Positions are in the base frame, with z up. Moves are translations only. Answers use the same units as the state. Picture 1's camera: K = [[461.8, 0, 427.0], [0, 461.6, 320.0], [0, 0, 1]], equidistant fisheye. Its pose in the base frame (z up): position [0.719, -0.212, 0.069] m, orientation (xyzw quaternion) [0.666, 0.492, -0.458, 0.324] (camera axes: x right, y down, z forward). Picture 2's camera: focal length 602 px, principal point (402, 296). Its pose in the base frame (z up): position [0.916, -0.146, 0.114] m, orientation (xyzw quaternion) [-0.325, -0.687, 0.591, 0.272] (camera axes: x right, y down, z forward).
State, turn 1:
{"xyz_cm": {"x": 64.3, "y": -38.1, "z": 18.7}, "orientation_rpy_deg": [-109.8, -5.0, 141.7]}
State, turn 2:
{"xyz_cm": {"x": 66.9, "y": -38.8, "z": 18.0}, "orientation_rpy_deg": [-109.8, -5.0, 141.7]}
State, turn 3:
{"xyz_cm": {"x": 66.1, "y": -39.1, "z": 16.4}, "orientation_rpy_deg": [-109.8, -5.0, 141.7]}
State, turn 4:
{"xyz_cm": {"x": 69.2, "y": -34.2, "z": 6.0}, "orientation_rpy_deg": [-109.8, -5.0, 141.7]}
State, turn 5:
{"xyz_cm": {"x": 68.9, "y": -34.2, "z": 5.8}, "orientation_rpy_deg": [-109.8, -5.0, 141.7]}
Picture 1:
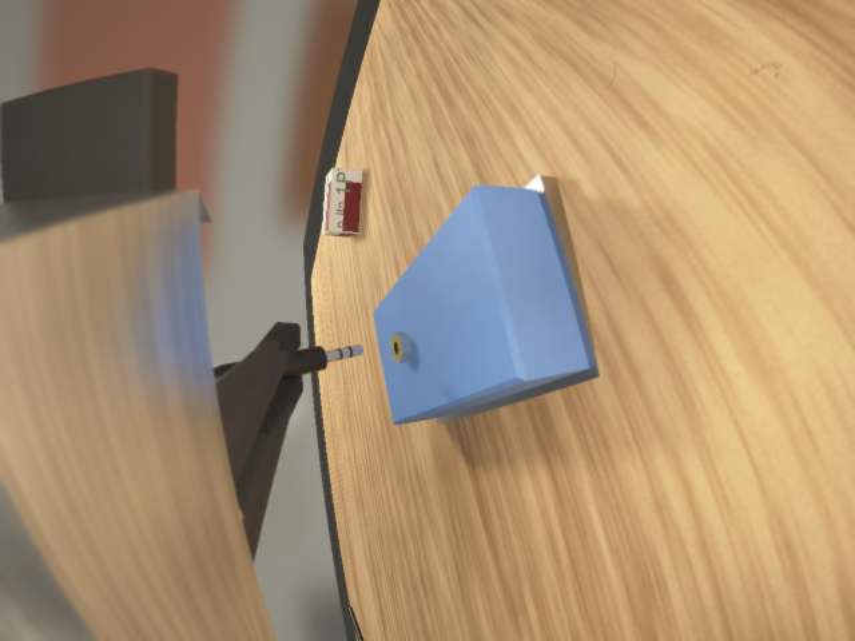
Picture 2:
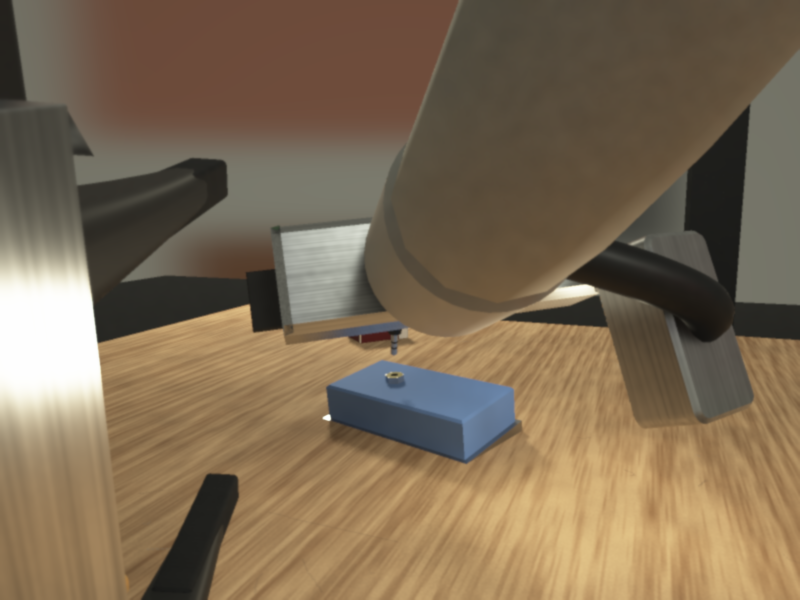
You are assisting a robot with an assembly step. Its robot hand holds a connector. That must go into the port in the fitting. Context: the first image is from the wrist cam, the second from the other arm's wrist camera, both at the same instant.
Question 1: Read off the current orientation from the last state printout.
[-109.8, -5.0, 141.7]

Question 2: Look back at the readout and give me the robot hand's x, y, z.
{"x": 68.9, "y": -34.2, "z": 5.8}

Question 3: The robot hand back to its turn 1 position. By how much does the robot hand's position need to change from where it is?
{"x": -4.6, "y": -3.9, "z": 12.9}

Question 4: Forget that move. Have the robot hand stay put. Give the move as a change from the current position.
{"x": 0.0, "y": 0.0, "z": 0.0}
